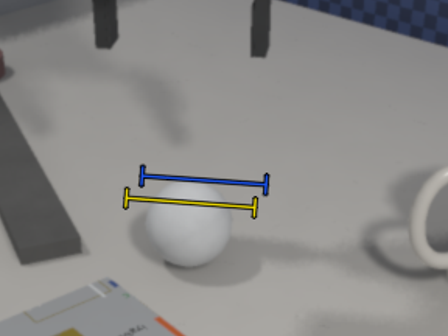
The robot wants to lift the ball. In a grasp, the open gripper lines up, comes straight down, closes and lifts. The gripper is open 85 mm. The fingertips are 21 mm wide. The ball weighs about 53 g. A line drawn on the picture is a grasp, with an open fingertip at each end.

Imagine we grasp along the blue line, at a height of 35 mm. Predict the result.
The fingers miss it, and close on air.
